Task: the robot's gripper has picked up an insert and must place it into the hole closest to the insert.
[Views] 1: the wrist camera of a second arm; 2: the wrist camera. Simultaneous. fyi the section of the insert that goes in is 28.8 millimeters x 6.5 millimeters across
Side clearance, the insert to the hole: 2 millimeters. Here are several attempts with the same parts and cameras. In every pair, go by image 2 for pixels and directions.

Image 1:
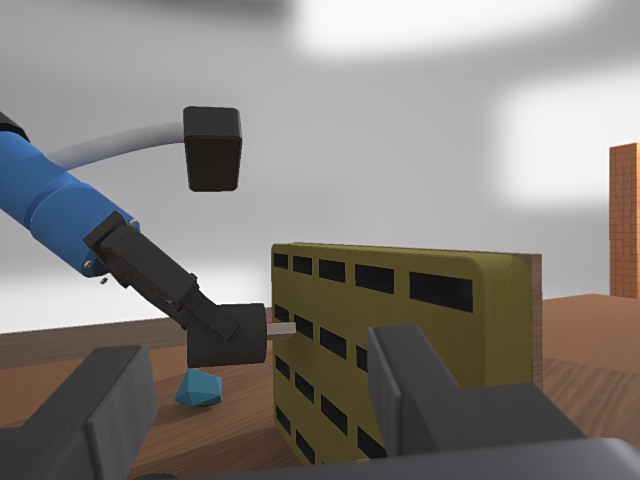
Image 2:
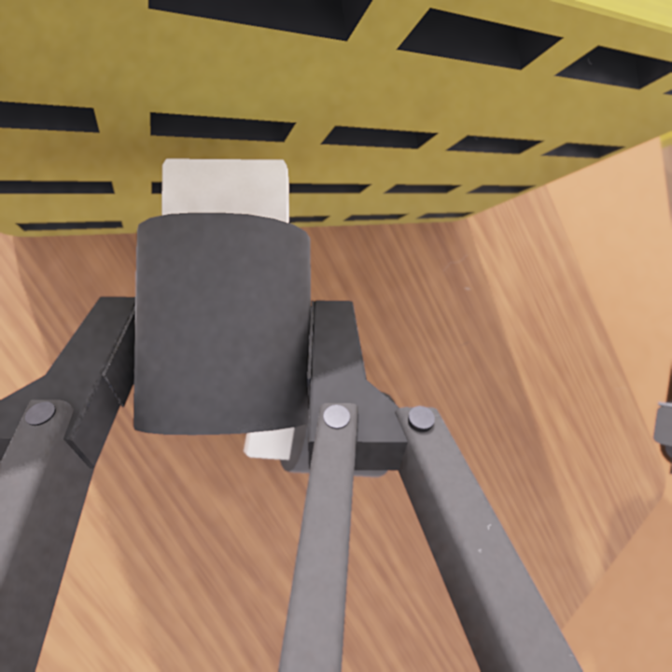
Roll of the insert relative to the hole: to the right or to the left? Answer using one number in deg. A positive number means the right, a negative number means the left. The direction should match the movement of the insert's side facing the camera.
-21
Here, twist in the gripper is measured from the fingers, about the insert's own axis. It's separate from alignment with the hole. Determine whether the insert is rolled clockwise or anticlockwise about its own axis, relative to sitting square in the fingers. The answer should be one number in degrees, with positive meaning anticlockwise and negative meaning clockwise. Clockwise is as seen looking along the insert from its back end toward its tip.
-1
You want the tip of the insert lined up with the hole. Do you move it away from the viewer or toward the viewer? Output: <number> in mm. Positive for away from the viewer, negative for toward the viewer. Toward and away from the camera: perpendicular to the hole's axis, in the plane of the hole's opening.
-2.3
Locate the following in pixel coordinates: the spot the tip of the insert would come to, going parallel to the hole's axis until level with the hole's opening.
[223, 133]
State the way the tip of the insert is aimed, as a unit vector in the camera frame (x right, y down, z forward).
[-0.01, -1.00, 0.06]

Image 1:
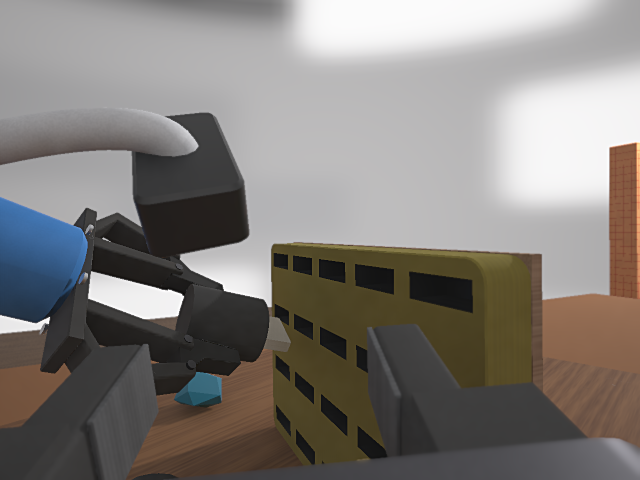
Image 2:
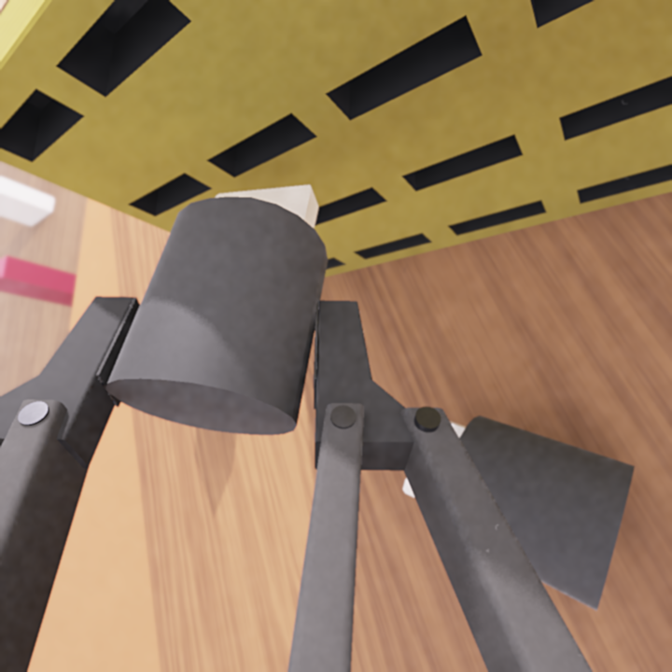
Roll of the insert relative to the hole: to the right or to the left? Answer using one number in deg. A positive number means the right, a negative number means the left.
20
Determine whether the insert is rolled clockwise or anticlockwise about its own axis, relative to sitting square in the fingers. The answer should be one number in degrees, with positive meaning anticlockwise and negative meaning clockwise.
16
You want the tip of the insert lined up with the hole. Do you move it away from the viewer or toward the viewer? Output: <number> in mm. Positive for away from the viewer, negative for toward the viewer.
-2.6
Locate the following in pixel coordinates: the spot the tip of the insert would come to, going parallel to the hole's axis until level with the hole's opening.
[269, 156]
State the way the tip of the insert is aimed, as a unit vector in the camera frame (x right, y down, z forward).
[0.14, -0.88, 0.45]

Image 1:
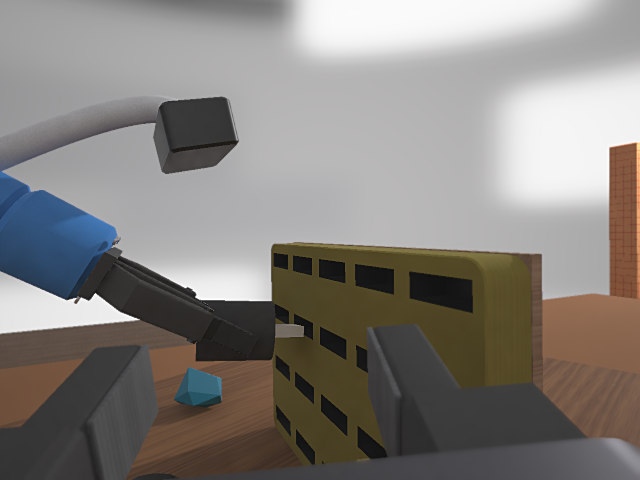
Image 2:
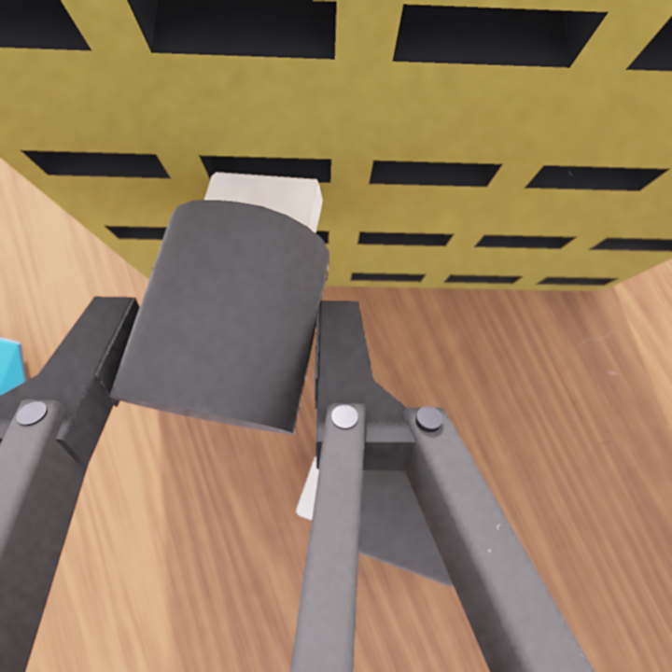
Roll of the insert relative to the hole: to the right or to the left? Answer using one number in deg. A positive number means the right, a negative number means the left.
-9
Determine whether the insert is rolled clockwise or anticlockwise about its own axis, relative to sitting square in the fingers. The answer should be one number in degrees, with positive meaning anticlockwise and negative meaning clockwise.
9
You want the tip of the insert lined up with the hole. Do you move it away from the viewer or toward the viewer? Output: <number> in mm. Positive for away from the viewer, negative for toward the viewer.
-2.4
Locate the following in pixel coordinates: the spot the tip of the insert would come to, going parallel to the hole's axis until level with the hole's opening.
[269, 175]
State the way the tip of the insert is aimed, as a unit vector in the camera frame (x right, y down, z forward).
[0.18, -0.94, 0.29]
